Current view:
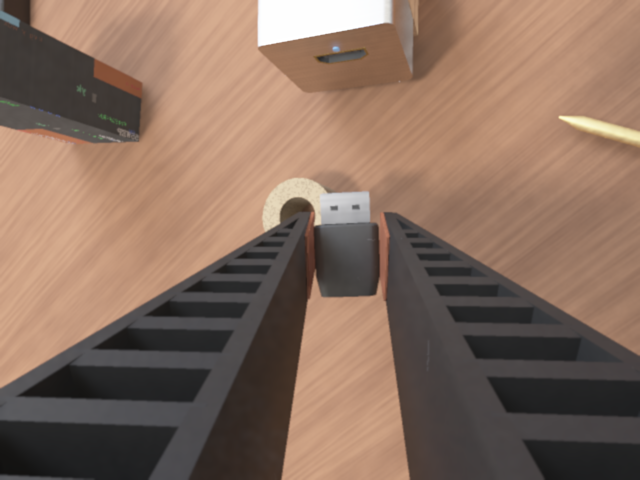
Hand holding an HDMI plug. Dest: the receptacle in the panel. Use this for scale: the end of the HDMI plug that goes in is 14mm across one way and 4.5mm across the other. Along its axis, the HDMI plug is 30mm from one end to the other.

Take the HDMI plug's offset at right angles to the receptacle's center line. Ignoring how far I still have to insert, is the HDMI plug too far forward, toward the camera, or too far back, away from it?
It's too far forward.
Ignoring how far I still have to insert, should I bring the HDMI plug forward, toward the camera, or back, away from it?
I should bring it back.
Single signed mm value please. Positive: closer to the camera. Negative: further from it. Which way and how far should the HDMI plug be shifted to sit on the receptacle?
-3.5
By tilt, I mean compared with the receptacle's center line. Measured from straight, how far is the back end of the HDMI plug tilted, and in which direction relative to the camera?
6°, away from the camera
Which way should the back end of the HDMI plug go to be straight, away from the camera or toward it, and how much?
Toward the camera, 6 degrees.
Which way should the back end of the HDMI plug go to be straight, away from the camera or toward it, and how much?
Toward the camera, 6 degrees.
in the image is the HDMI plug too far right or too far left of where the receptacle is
too far right
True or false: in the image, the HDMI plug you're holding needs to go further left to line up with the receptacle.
True
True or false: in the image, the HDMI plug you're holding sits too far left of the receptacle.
False
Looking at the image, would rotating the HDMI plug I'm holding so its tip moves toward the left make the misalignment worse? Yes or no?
Yes
